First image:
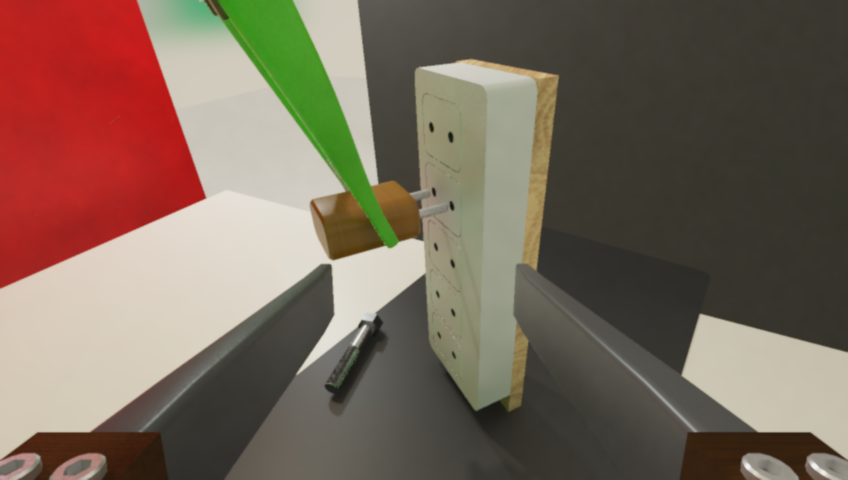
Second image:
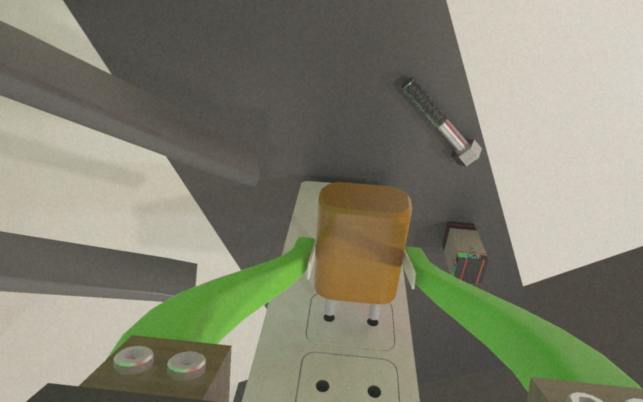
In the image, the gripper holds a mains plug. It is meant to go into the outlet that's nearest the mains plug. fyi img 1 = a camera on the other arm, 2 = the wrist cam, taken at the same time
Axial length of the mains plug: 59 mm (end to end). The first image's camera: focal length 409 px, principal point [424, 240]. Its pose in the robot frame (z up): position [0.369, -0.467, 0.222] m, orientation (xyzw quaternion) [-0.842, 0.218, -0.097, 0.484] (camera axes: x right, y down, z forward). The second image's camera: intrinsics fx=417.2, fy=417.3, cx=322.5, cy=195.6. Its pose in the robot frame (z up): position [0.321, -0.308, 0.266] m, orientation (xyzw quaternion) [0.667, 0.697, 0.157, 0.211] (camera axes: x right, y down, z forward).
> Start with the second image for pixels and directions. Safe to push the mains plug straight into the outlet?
Yes. It's lined up and straight, so slide it straight in.
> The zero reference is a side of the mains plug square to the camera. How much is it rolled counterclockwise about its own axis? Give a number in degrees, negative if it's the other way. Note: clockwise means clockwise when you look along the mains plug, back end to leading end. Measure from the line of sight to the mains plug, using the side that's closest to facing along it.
4
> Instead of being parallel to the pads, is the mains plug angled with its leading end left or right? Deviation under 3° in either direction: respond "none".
none
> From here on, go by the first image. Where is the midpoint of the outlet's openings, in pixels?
[442, 198]
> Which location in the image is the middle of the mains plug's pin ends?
[437, 200]
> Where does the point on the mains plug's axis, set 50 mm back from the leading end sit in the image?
[339, 224]
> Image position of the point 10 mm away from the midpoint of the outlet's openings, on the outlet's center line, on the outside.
[424, 203]
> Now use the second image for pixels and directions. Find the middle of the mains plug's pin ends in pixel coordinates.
[351, 314]
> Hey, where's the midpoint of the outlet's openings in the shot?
[350, 319]
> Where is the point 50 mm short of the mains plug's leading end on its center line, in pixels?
[362, 218]
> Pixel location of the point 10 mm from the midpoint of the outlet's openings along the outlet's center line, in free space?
[352, 302]
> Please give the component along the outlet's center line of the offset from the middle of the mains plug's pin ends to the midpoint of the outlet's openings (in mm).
2.9 mm
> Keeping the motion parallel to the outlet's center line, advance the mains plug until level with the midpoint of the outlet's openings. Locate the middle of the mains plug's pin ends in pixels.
[350, 319]
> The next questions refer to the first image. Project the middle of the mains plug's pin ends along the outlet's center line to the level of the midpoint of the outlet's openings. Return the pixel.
[442, 198]
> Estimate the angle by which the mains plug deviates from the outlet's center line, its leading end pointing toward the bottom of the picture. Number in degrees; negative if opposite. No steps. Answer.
0
